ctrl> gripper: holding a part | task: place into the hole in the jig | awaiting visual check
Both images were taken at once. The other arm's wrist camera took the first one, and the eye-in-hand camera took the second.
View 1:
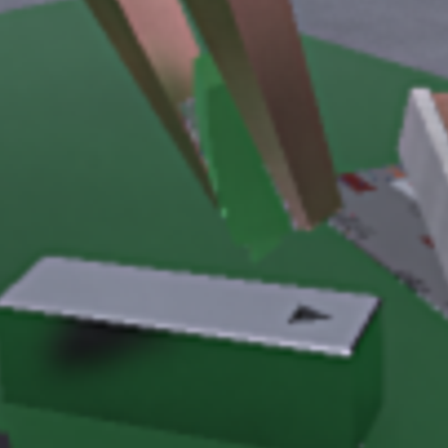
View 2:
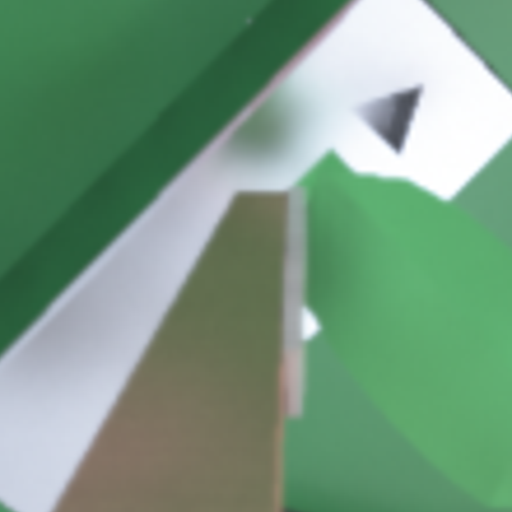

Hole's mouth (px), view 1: (307, 315)
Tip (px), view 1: (259, 248)
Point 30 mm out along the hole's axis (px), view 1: (303, 157)
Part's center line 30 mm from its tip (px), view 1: (237, 118)
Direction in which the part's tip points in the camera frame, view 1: [0.24, 0.78, 0.58]
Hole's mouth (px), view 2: (391, 117)
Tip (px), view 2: (316, 185)
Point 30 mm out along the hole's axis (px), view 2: (491, 206)
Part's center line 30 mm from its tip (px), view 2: (482, 367)
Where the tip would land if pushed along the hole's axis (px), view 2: (293, 157)
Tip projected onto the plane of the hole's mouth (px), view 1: (261, 297)
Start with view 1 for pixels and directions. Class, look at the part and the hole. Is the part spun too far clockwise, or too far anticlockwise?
anticlockwise
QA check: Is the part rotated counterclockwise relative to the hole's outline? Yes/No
Yes
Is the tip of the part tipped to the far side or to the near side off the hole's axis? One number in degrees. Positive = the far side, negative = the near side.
19
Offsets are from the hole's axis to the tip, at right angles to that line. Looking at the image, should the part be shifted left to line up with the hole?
No
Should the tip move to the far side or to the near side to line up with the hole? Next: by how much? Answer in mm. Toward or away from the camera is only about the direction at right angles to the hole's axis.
Near side, 7.2 mm
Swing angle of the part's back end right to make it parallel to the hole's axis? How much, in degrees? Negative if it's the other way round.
6
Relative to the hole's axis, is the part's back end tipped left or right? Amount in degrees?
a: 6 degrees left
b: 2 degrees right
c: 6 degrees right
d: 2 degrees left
a
